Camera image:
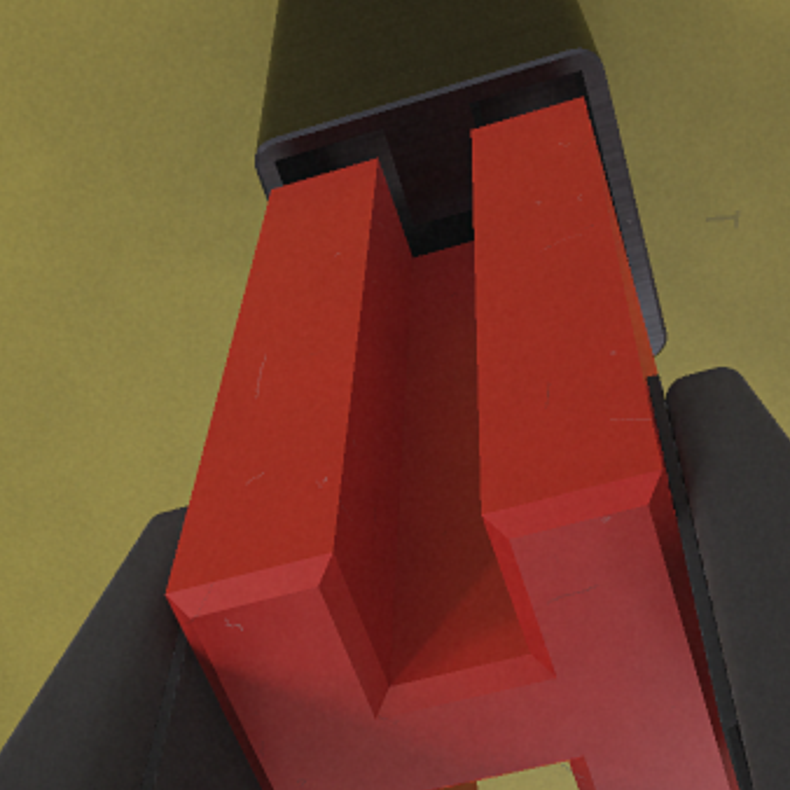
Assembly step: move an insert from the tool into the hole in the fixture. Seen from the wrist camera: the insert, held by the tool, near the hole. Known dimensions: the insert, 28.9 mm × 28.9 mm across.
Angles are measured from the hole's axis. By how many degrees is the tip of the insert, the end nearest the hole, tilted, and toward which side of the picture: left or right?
3° to the right
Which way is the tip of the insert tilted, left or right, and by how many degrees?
Right, 3 degrees
